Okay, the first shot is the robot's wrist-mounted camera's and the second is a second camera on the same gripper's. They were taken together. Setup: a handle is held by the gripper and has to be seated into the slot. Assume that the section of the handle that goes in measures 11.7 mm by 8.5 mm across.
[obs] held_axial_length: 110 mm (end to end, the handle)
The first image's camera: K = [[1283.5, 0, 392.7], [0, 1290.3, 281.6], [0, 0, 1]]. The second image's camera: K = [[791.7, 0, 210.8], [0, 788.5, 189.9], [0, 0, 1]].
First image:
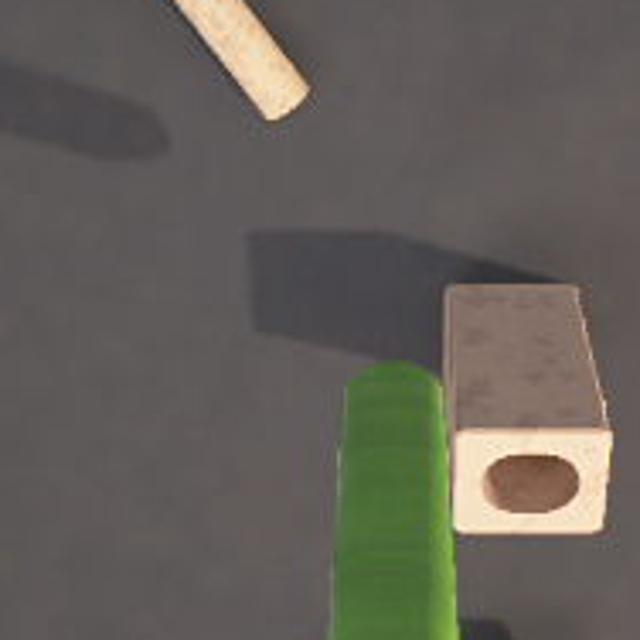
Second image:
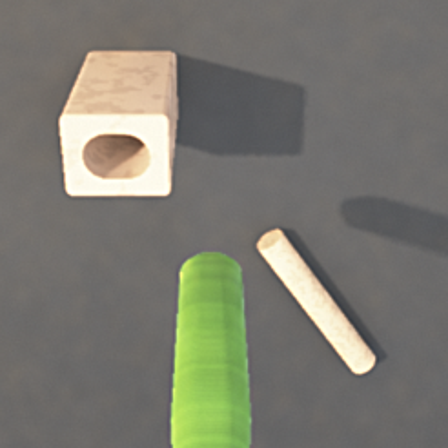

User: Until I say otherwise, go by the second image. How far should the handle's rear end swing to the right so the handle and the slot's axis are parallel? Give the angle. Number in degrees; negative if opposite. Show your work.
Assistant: Leading end at (211, 263)
30 mm back along its center line: (211, 365)
If it were straight, that would be at (211, 365)
The difference has a component of 0.0 px to the left
At about 6.19 px/mm, that's 0.0 / 6.19 = 0.0 mm
Its rear end leans asin(0.0 / 30) = 0° that way
=> 0

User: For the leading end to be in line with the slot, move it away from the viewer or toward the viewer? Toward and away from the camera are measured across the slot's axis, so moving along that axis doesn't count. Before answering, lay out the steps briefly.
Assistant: The second image: leading end at (211, 263), slot at (116, 157)
The first image: leading end at (393, 378), slot at (530, 484)
Let g be the gap along the axis, d the offset away from the second image's camera, and s the offset to the right in the second image
s ≈ 20.2 mm
In the second image it looks 15.7 mm out along the axis: 0.45 g + 0.88 d - 0.13 s = 15.7
In the first image it looks -14.3 mm out along the axis: 0.64 g - 0.74 d - 0.22 s = -14.3
Solving: g = 5.5 mm, d = 18.0 mm
=> toward

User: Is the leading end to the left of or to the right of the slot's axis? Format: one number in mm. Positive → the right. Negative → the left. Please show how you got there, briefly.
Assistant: Leading end at (211, 263), slot at (116, 157)
Gap along the axis ≈ 5.4 mm
Pushed straight in, it lands at (211, 248)
Its miss has a component of 104.0 px to the right
Scale that way ≈ 5.15 px/mm
Offset = 104.0 / 5.15 = 20.2 mm
=> +20.2
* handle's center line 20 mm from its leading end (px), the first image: (393, 486)
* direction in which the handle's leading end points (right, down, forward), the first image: [0.00, -0.50, 0.86]
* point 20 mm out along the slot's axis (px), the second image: (103, 209)
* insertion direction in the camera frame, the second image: [0.00, -0.47, 0.88]
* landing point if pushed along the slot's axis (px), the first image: (393, 352)
